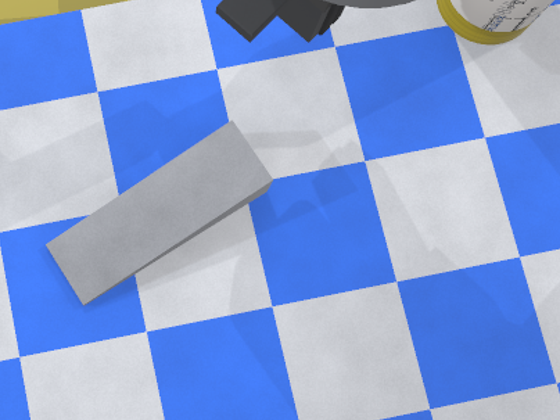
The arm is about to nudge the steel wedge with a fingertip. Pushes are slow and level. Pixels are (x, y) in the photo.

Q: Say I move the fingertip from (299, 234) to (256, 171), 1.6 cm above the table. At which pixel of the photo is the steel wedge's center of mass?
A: (180, 200)

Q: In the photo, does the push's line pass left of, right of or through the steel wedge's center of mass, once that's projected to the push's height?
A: Right of it

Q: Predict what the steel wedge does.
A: It slides, and turns counterclockwise by about 15° (seen from above).
